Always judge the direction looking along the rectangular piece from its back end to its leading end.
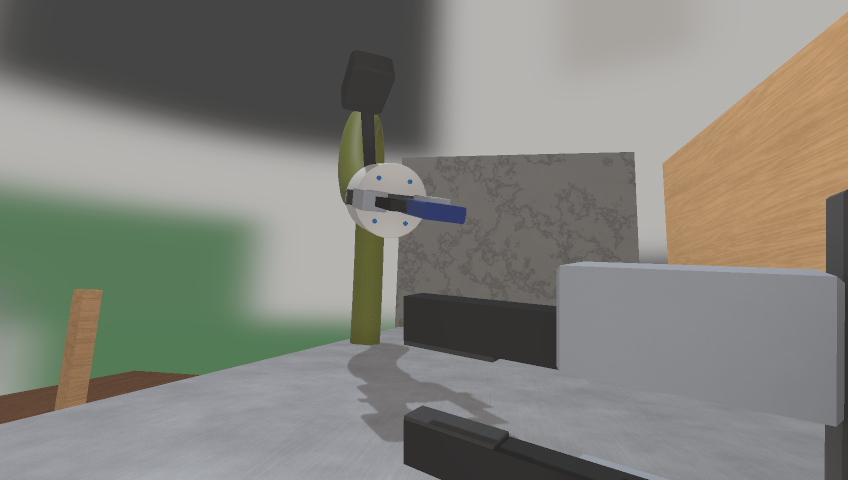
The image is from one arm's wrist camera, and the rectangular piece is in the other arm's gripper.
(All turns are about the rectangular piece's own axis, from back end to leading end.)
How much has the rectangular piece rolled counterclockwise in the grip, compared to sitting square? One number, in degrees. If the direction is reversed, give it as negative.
2.2
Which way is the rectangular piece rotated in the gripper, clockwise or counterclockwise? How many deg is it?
Counterclockwise, 2.2°
